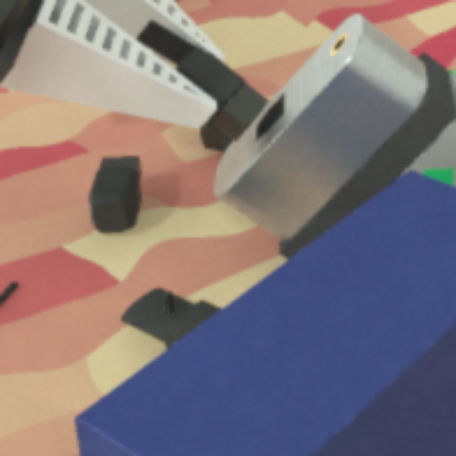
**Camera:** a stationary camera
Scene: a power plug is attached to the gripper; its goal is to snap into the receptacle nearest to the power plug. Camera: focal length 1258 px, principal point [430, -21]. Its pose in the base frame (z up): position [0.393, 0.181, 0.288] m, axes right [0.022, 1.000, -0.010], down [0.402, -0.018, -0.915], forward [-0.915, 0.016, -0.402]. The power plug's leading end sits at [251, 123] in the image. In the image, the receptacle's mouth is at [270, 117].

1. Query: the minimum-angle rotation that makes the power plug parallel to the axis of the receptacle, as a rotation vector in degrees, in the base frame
[-5, 12, 13]
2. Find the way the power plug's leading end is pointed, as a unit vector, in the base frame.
[0.26, 0.77, -0.59]
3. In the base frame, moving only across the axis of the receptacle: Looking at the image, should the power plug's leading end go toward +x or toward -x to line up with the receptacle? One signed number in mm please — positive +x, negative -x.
-2.2
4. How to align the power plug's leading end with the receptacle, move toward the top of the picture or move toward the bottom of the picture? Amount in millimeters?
up, 5.6 mm
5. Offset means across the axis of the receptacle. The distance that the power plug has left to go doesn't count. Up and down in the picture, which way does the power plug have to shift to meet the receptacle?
Up
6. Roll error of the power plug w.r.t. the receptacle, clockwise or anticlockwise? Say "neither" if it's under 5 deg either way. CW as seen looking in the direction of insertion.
clockwise
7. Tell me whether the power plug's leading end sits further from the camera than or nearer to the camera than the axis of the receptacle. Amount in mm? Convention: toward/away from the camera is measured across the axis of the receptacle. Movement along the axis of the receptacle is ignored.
Unclear from this view: somewhere between 6.0 mm nearer and 7.0 mm further. I'd look again from closer, or from another side.
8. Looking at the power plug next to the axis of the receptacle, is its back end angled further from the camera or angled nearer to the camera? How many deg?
further, 18 deg
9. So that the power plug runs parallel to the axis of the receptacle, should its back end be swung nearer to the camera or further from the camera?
nearer
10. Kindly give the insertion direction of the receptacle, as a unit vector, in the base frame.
[-0.05, 0.74, -0.67]
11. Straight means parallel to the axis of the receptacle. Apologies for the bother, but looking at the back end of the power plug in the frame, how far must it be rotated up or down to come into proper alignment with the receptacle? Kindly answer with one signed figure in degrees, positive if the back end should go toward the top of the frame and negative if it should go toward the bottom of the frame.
-4°
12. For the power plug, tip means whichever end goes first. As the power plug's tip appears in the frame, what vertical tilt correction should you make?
Tip tilted up
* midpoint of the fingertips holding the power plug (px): [212, 91]
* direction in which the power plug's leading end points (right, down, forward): [0.78, 0.63, 0.01]
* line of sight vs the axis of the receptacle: 73 deg
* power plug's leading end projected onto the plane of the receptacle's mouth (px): [261, 130]
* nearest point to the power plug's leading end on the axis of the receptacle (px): [260, 110]
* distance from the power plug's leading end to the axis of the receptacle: 5.6 mm
